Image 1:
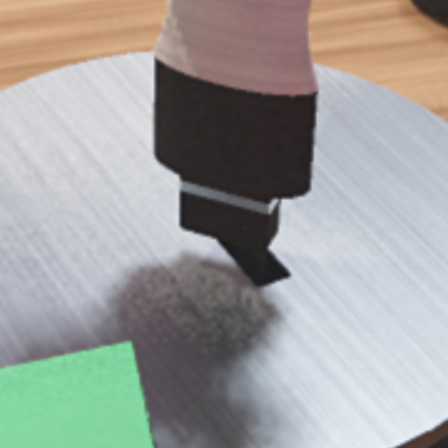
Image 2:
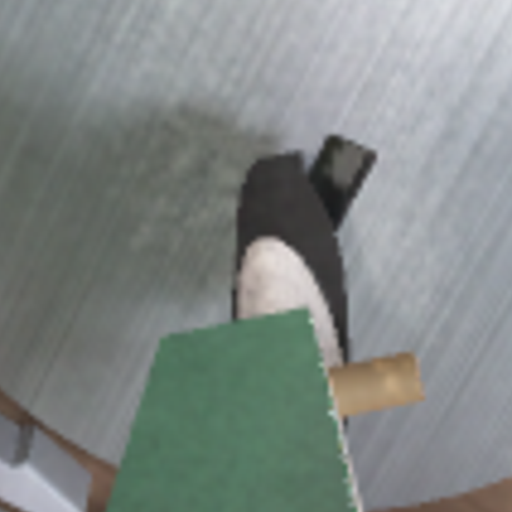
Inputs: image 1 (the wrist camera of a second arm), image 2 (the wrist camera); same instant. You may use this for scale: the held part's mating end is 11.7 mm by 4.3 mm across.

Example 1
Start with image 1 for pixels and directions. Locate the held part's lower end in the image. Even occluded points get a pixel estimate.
[228, 231]

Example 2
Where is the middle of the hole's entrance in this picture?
[250, 252]

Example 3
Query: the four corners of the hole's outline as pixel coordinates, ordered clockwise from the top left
[210, 231], [241, 220], [290, 275], [259, 286]

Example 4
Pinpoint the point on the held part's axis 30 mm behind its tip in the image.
[237, 25]

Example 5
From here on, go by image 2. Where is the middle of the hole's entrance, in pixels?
[325, 197]

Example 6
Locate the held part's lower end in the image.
[292, 208]

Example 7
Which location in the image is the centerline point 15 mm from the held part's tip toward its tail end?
[292, 292]

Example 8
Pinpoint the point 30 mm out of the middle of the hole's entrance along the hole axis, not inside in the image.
[329, 375]

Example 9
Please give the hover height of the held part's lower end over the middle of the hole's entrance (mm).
4.8 mm

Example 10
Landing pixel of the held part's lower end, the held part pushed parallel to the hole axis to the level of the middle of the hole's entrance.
[292, 184]

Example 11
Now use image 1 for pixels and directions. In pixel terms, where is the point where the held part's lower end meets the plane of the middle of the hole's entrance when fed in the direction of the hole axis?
[227, 261]

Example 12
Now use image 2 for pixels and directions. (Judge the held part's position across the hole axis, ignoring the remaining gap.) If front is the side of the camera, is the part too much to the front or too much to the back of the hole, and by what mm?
Too much to the front, 1.4 mm.

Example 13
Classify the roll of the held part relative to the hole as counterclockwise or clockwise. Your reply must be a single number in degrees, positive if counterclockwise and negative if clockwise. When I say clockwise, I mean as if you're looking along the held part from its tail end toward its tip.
38

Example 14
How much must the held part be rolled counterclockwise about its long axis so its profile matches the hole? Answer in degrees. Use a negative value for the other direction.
-38

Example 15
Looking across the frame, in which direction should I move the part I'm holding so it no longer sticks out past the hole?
To the right.

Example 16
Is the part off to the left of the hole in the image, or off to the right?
It's off to the left.
